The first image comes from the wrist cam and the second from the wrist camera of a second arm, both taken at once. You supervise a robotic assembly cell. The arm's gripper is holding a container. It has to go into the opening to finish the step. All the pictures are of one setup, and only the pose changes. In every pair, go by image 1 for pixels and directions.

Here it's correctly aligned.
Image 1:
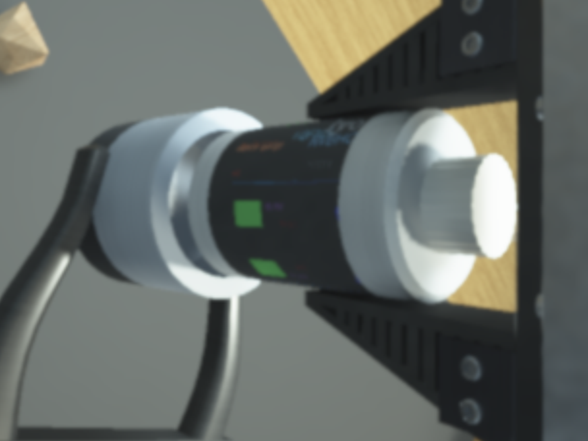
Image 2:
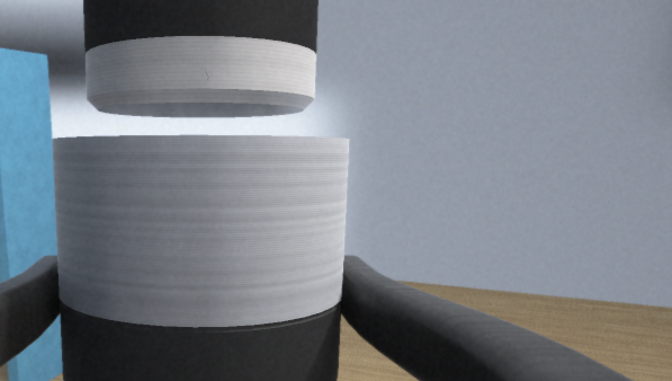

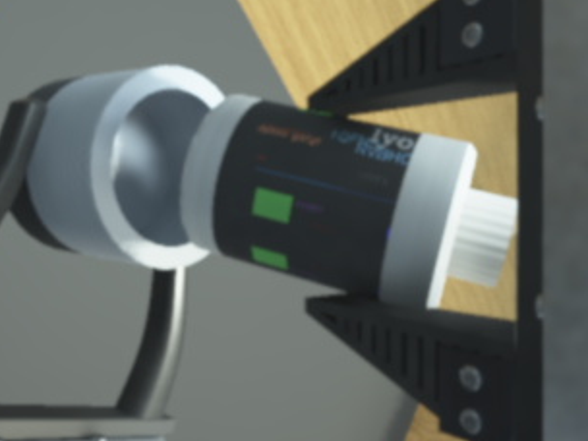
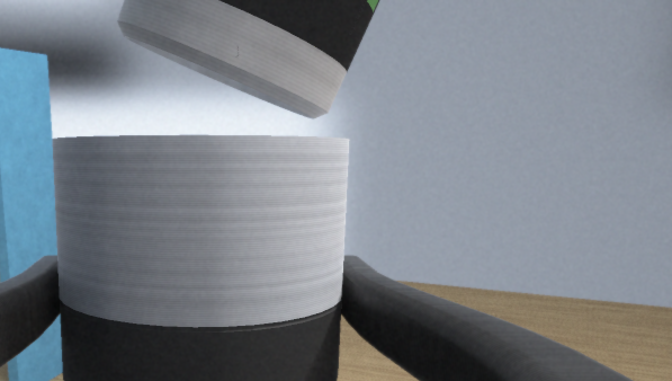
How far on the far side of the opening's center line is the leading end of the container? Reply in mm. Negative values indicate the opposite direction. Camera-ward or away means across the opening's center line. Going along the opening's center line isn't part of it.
3.9
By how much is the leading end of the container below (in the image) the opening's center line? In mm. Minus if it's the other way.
0.5
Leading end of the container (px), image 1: (217, 171)
